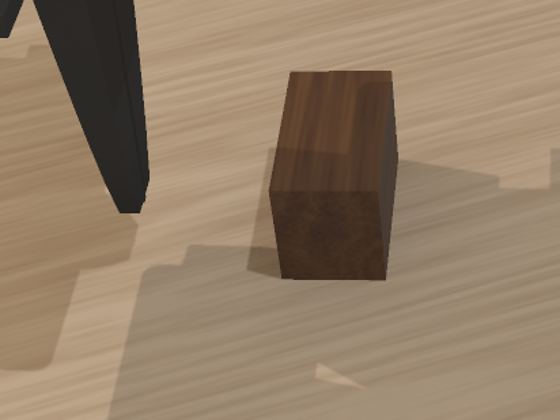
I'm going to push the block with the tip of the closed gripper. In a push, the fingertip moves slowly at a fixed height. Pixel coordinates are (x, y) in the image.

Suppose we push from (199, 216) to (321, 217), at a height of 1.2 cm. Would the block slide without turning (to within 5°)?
No
